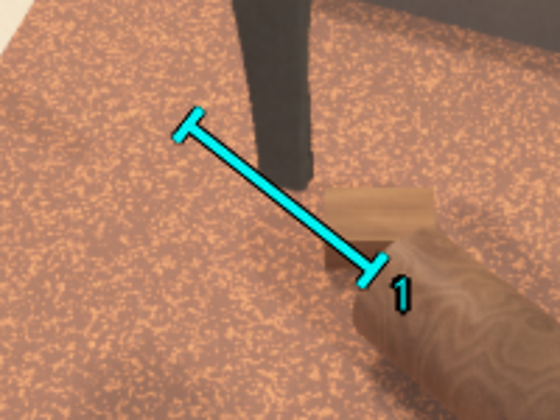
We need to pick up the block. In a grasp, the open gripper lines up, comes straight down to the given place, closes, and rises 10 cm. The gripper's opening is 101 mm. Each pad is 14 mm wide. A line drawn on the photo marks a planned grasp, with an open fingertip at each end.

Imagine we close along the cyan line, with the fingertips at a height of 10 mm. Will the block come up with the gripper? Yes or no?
No
